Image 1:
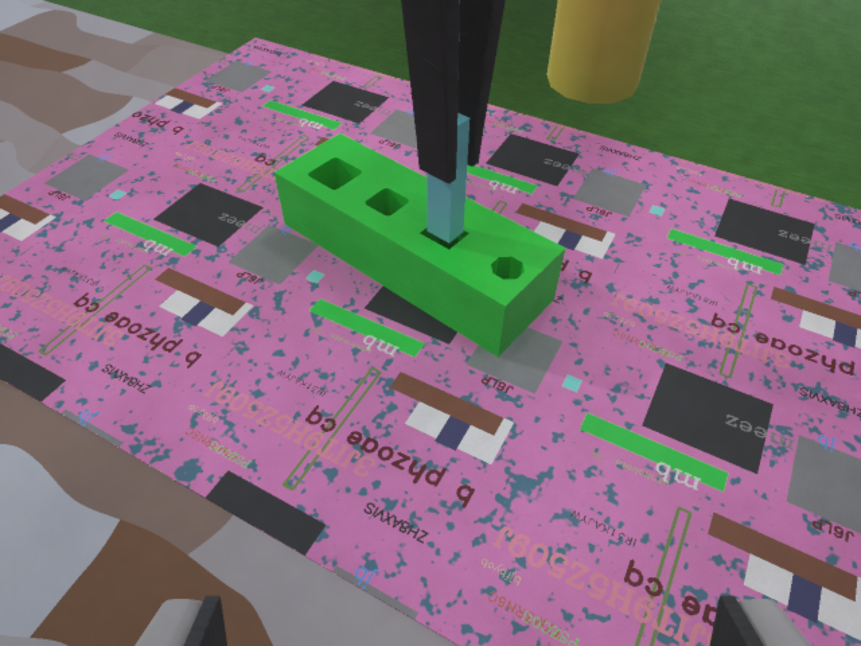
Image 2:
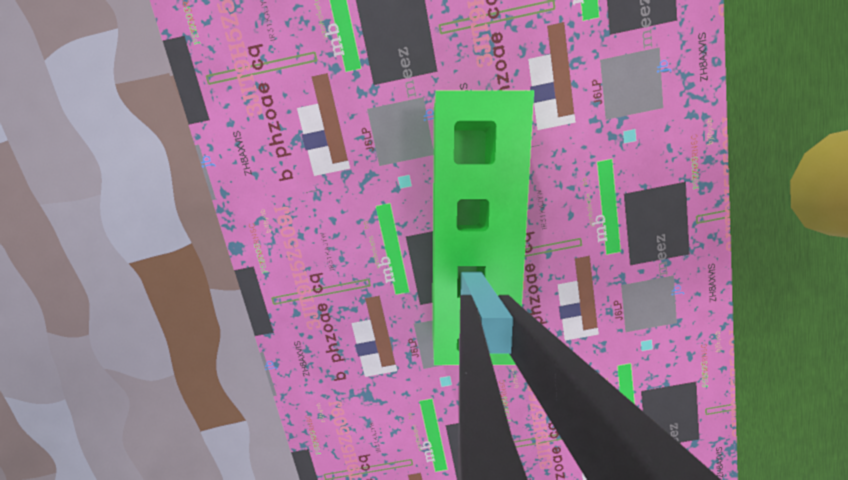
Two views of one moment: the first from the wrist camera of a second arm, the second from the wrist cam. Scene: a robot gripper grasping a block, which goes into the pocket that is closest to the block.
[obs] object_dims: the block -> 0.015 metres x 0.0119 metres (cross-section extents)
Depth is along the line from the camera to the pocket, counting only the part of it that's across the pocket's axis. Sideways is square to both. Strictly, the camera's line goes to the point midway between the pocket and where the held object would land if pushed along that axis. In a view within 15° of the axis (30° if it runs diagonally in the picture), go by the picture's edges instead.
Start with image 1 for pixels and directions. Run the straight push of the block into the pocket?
Yes. It's lined up and straight, so slide it straight in.
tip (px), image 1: (445, 231)
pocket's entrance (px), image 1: (444, 233)
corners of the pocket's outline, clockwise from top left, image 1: (419, 233), (439, 217), (469, 233), (449, 249)
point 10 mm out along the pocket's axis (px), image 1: (444, 218)
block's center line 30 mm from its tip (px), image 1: (446, 184)
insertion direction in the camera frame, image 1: [-0.01, 0.66, 0.75]
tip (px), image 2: (471, 284)
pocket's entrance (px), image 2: (471, 282)
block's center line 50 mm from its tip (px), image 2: (488, 318)
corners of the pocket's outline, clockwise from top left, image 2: (457, 266), (485, 266), (484, 298), (456, 298)
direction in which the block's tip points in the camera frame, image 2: [0.00, -0.16, 0.99]
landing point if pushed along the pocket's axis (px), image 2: (470, 283)
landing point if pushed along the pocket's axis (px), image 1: (445, 233)
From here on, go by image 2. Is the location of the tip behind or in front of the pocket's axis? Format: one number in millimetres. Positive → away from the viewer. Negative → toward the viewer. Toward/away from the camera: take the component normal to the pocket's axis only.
+0.5
